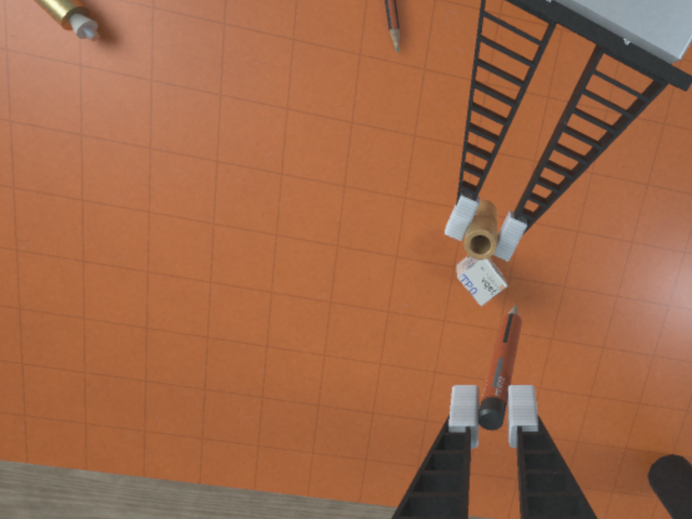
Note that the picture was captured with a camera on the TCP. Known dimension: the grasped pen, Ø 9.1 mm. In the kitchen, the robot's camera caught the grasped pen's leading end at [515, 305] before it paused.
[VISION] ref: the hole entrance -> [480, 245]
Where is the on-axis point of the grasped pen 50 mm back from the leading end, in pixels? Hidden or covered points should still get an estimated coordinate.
[503, 362]
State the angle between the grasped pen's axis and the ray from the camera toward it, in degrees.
27°
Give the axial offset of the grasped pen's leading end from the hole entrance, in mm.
12 mm
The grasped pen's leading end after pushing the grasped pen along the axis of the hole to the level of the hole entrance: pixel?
[515, 293]
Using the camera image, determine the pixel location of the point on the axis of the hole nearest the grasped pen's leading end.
[479, 256]
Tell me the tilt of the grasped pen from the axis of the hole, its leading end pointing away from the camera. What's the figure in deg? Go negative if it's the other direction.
3
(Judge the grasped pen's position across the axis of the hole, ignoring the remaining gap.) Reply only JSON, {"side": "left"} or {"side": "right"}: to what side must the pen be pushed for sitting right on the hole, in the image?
{"side": "left"}
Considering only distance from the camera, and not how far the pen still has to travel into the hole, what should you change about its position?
Move it closer to the camera
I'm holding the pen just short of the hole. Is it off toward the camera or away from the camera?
It's off away from the camera.
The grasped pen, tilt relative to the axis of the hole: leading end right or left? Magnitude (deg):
Right, 7°
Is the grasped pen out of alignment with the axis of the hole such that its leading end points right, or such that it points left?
Right
